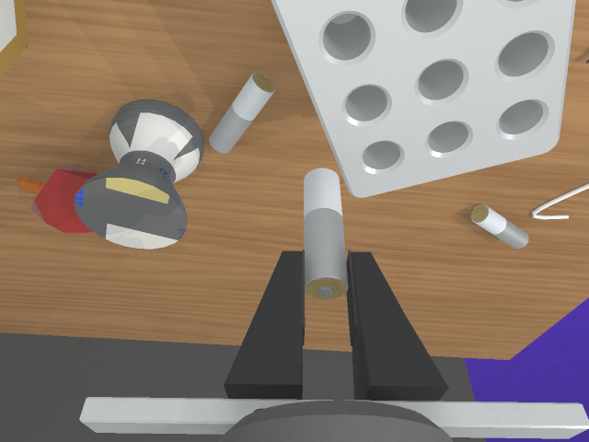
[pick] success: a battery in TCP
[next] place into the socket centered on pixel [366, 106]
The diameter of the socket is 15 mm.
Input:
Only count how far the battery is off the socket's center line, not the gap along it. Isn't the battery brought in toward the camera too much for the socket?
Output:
No

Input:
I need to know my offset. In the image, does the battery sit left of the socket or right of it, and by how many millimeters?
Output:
Left of it, 19.5 mm

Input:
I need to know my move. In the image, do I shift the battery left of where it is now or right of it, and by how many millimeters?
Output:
Right of it, 19.5 mm

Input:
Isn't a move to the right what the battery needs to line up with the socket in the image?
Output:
Yes
